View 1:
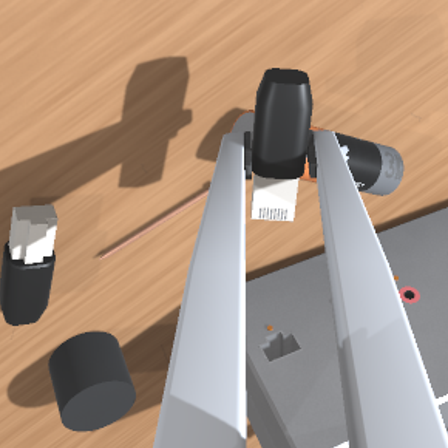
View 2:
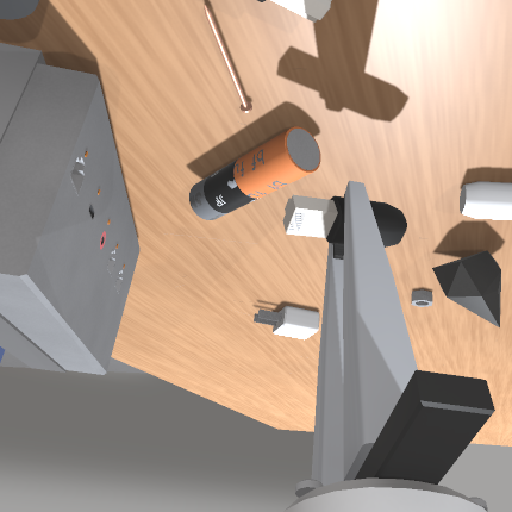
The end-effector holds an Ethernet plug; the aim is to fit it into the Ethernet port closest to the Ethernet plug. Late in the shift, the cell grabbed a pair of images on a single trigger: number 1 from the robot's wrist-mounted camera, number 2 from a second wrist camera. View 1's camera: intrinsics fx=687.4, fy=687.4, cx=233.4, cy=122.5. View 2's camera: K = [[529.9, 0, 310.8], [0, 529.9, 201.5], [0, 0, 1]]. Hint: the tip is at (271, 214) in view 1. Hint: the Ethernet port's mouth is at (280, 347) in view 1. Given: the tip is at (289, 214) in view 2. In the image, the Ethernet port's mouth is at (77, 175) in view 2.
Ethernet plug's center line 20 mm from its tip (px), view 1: (278, 150)
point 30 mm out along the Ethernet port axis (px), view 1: (280, 291)
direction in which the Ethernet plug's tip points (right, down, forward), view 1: [-0.07, 0.90, 0.43]
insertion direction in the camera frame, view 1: [0.04, 0.79, 0.61]
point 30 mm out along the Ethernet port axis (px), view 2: (170, 191)
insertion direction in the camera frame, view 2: [-0.98, -0.17, -0.12]
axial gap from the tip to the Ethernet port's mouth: 69.6 mm
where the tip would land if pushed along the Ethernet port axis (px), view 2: (72, 177)
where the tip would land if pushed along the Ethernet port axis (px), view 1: (273, 359)
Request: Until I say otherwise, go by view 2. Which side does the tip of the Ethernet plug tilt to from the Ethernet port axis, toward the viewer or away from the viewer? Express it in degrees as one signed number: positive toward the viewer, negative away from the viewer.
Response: 14
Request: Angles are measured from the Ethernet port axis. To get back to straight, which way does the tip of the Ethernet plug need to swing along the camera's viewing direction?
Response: Away from the camera
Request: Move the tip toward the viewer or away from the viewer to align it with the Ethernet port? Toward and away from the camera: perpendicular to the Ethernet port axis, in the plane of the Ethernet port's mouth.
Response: away
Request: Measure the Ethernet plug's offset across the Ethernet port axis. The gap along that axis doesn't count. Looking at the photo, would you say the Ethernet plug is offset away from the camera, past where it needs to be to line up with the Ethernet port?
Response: No
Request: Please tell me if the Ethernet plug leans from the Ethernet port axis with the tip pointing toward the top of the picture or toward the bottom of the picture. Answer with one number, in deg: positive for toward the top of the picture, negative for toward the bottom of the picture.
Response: -3
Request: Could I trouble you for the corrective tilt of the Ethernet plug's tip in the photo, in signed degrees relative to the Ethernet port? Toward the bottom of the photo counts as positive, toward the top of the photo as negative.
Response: -3°
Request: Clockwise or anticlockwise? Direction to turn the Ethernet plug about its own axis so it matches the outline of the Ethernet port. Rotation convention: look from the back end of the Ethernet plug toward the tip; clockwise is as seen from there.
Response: anticlockwise
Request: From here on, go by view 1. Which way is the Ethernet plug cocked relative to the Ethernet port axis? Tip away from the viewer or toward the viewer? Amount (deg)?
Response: 13° toward
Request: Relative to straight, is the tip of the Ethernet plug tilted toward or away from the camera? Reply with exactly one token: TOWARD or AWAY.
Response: TOWARD
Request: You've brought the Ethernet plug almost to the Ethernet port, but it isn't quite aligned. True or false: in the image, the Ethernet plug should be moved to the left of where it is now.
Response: False
